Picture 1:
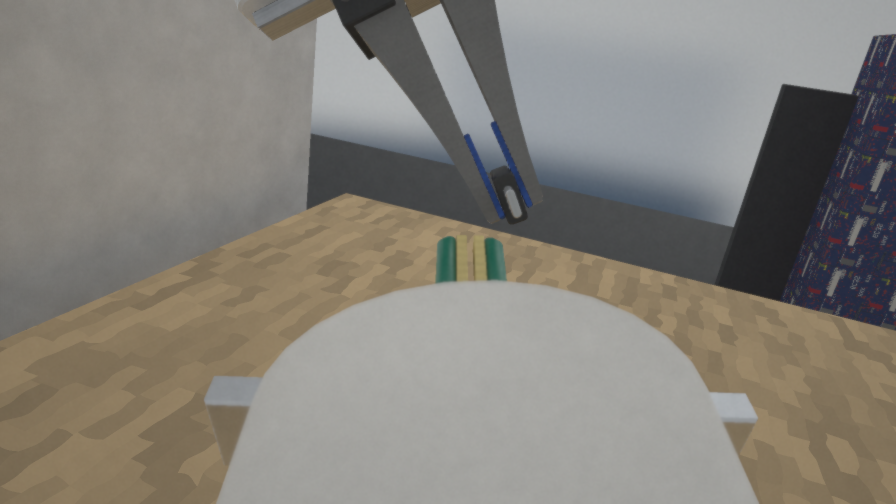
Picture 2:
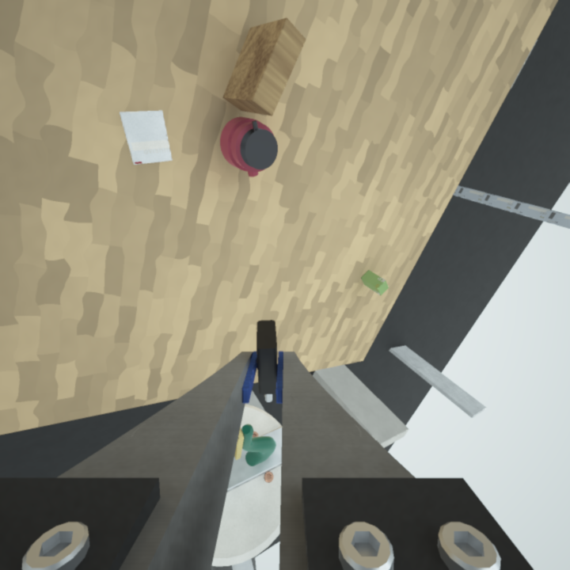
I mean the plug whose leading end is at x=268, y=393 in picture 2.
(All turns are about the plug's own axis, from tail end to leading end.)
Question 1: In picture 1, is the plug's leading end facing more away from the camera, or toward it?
Toward
